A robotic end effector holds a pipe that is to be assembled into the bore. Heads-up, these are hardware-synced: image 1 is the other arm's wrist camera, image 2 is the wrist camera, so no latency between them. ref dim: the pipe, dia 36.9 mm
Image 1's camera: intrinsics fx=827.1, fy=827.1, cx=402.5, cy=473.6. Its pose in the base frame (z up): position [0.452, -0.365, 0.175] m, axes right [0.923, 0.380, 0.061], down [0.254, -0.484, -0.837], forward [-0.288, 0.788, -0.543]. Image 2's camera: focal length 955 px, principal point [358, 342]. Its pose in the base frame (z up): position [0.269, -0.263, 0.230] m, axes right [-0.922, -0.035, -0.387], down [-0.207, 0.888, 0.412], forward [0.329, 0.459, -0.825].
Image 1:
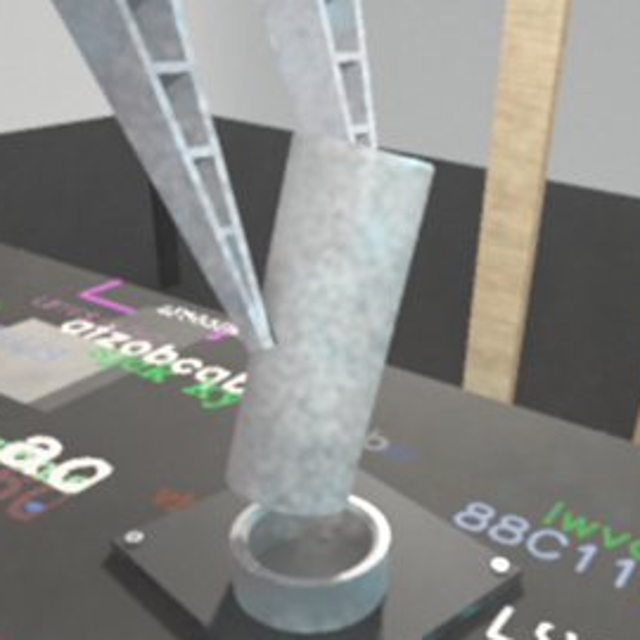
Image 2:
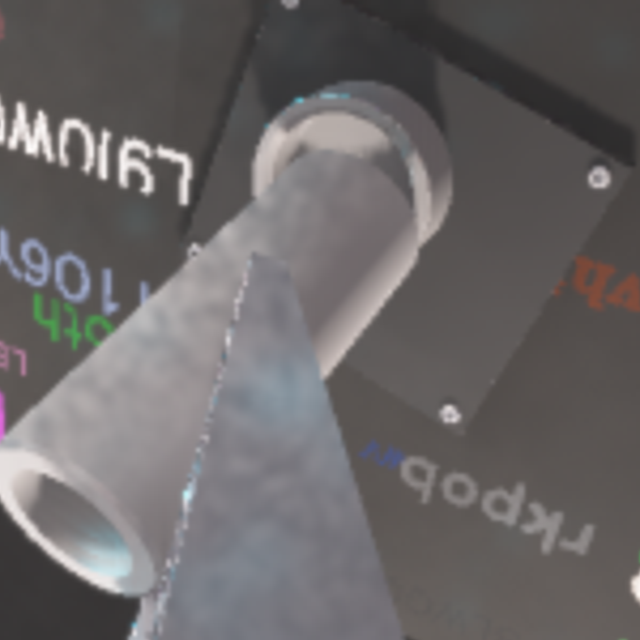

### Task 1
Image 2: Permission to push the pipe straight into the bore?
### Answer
No. Swing the pipe's tail end 6 degrees right and 15 degrees up in the image, pivoting on its tip. Move the pipe 8.4 mm left and 1.9 mm up in the image. Then slide it straight in.
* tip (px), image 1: [288, 487]
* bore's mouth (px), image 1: [310, 533]
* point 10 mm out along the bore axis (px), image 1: [310, 506]
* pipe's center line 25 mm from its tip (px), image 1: [305, 408]
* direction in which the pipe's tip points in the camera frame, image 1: [-0.25, 0.91, 0.34]
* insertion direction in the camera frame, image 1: [-0.06, 0.84, 0.54]
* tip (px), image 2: [348, 220]
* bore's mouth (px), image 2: [337, 192]
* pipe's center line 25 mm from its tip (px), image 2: [292, 281]
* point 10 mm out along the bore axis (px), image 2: [320, 204]
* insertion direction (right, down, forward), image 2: [0.39, -0.41, 0.83]
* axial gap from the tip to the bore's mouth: 13.1 mm
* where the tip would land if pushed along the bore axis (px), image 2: [369, 204]
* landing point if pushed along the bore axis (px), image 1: [288, 522]
